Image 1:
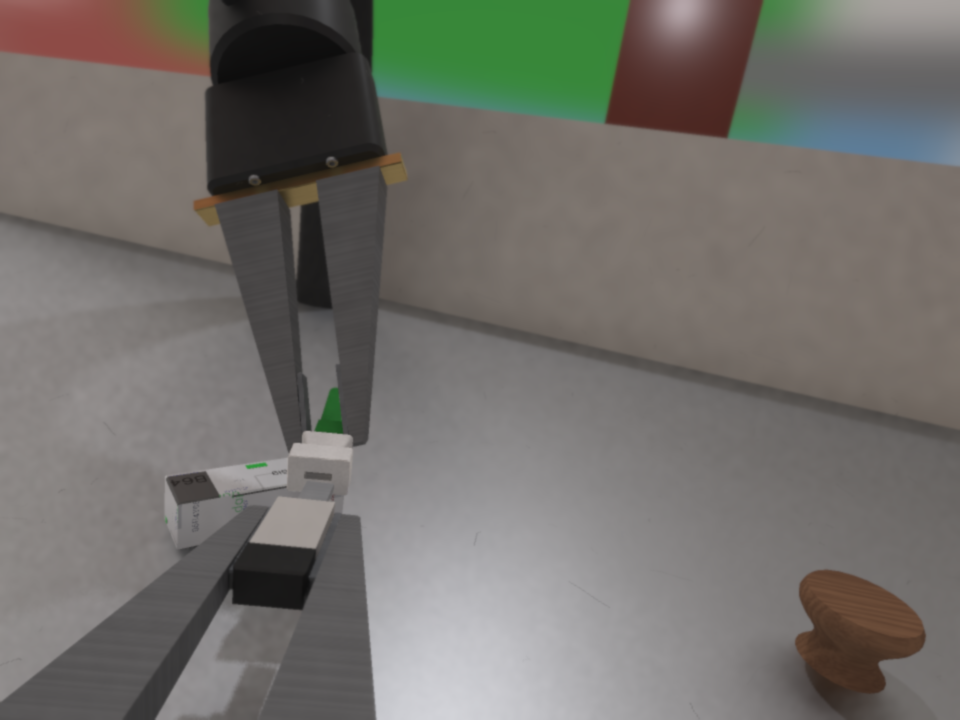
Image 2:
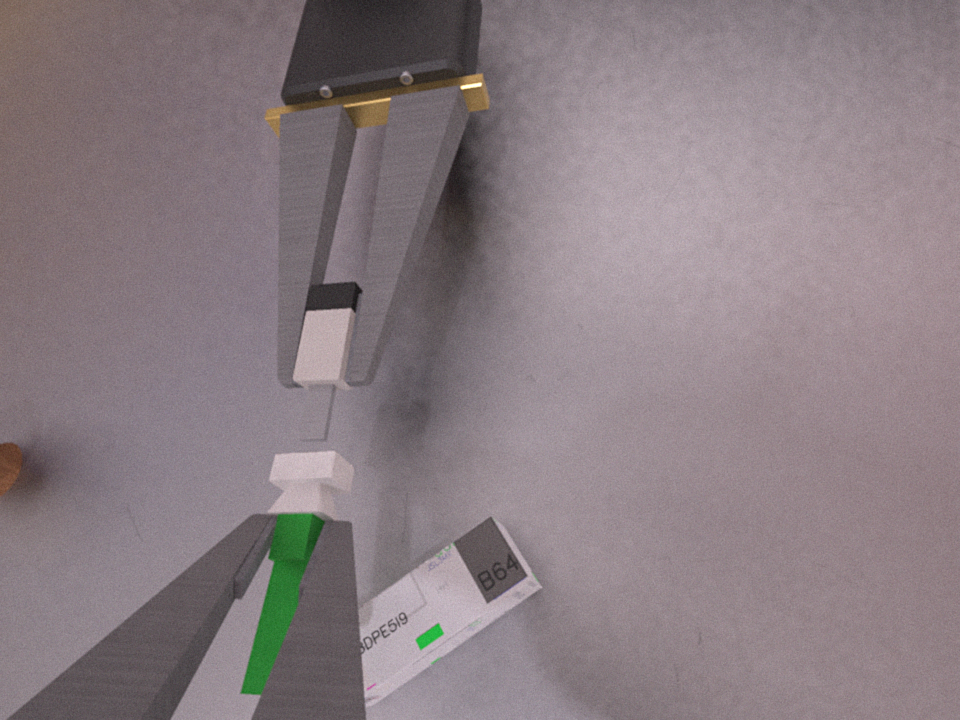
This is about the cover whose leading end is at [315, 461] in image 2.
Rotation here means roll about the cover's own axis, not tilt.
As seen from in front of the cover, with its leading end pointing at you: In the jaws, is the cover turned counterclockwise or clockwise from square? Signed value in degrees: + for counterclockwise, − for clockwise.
-21
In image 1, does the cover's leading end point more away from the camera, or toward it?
toward
